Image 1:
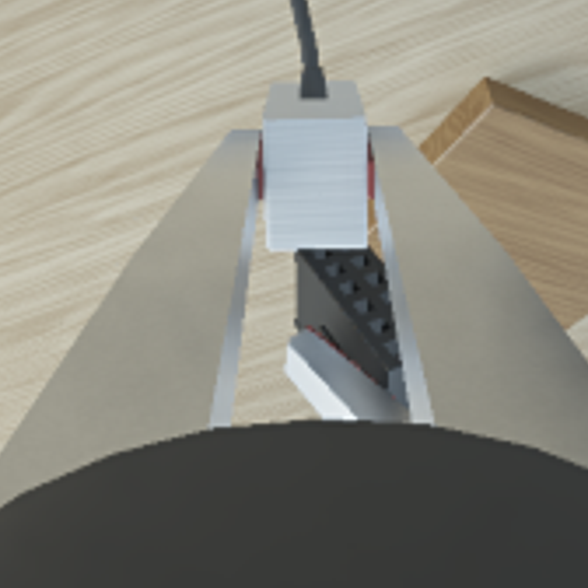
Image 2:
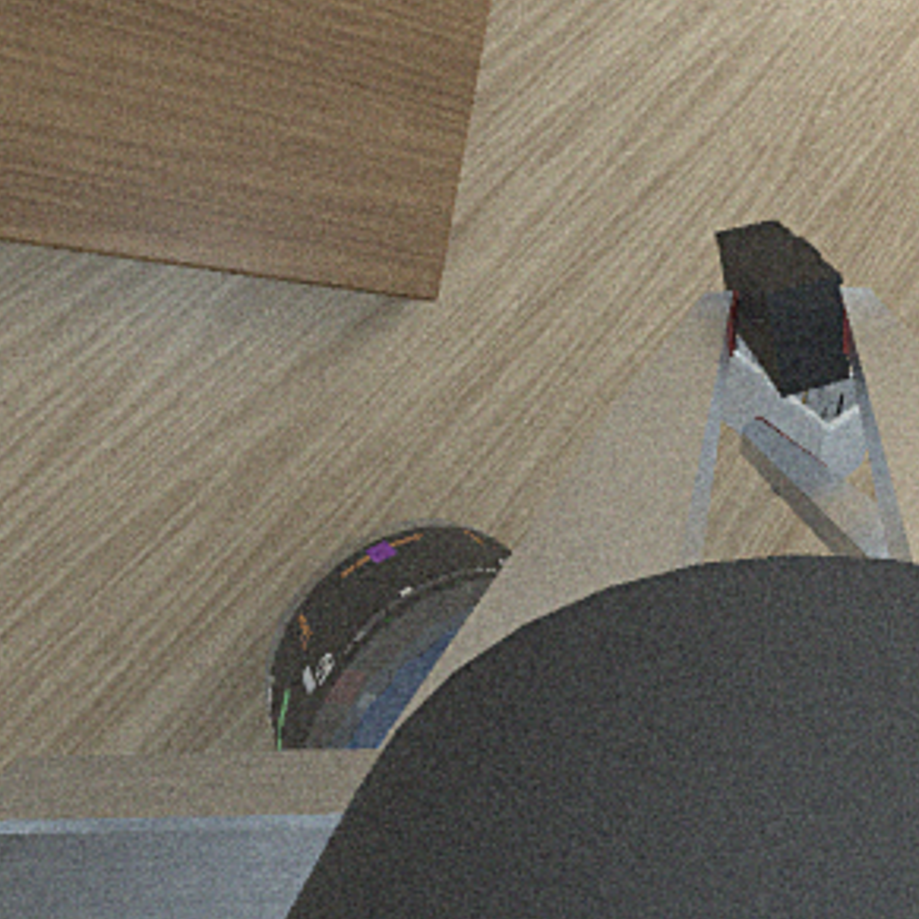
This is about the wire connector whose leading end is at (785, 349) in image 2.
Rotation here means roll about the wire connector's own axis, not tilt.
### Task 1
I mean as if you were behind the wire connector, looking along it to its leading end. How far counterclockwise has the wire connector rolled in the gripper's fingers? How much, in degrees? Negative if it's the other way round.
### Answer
18.0
